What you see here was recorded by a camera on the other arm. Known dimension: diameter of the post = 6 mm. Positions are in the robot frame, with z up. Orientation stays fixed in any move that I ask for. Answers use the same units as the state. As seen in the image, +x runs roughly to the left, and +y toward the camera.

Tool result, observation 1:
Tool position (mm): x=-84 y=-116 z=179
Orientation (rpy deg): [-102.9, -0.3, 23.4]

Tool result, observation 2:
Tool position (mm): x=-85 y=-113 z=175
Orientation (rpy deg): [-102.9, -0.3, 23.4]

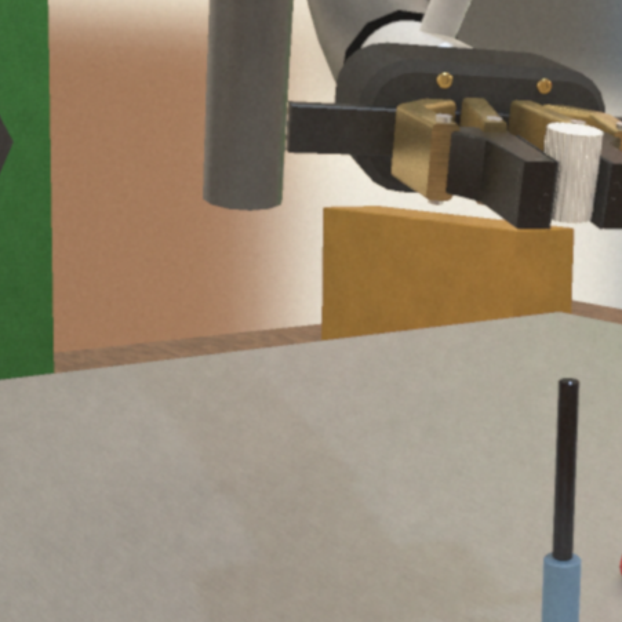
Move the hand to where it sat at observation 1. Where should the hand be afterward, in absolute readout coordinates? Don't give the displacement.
x=-84 y=-116 z=179

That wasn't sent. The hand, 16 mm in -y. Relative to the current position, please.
x=0 y=-16 z=0

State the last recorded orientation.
[-102.9, -0.3, 23.4]
